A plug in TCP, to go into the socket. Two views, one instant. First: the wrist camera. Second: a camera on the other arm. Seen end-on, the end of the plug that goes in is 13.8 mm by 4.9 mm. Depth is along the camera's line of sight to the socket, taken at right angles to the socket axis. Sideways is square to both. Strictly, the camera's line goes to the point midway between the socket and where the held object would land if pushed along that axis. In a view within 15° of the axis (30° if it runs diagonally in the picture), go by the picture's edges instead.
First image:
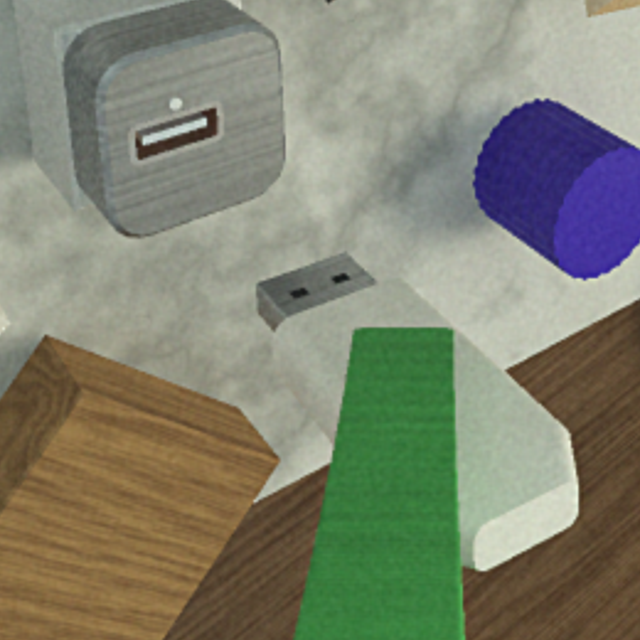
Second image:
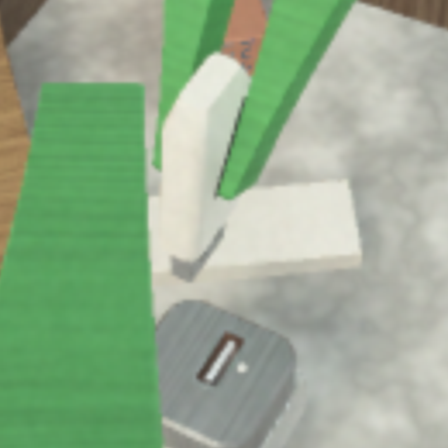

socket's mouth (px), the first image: x=177, y=133
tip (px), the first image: x=302, y=282
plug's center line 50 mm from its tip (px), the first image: x=512, y=509
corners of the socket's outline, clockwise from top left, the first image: x=134, y=131, x=216, y=106, x=218, y=134, x=137, y=160
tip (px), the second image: x=197, y=255
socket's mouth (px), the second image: x=220, y=359
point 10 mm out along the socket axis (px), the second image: x=219, y=338
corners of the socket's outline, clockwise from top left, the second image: x=225, y=330, x=245, y=339, x=215, y=387, x=194, y=378
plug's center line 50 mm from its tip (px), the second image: x=209, y=91
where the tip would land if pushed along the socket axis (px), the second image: x=205, y=349
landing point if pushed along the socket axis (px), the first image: x=175, y=157

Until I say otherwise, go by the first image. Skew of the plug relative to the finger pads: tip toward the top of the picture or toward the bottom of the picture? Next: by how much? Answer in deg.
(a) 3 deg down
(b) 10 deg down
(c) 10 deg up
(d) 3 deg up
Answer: a

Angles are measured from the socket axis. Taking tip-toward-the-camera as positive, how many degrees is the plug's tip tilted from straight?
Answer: -5 degrees

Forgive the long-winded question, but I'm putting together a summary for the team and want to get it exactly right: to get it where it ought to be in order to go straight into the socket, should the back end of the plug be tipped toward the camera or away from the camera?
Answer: Away

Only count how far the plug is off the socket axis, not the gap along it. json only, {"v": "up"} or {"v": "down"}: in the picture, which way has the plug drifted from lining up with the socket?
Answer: {"v": "down"}

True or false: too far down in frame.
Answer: True

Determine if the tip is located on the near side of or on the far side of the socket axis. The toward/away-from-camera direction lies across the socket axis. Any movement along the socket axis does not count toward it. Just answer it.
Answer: far side

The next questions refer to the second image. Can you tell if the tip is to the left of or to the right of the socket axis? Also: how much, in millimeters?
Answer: left, 3 mm

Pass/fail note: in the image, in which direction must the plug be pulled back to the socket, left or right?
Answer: Right

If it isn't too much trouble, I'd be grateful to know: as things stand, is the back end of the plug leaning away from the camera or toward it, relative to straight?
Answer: Away
